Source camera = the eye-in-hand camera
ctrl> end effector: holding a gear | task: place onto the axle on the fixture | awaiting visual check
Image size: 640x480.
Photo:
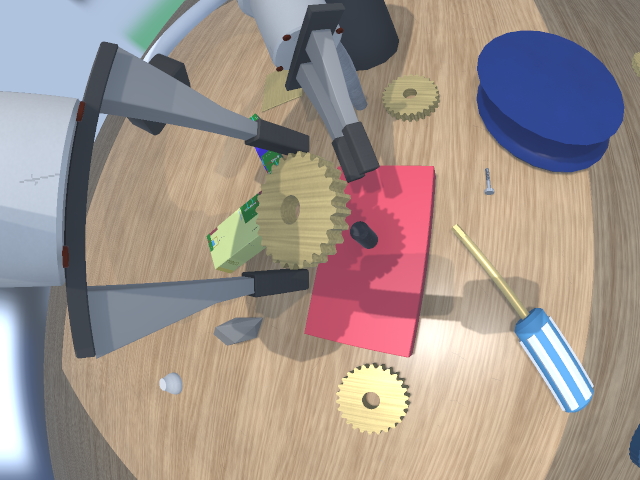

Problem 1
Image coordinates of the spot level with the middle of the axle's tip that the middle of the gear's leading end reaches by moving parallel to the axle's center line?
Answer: (346, 240)

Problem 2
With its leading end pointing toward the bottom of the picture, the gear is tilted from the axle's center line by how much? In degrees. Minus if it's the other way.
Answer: -12

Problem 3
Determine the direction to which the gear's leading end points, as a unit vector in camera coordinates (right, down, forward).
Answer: [0.66, 0.00, 0.75]

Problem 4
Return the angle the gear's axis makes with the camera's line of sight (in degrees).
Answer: 45°

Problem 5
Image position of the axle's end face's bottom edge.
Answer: (358, 236)

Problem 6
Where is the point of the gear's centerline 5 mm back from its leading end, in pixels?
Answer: (297, 210)

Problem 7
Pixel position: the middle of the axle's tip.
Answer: (358, 229)

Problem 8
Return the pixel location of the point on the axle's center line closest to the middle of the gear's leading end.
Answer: (321, 196)

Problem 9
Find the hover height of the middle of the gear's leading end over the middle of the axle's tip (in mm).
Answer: 50.2 mm

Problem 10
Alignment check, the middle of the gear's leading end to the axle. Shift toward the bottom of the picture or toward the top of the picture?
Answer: up

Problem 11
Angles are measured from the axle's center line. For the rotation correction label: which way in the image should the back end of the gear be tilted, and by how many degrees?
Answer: Right, 17°
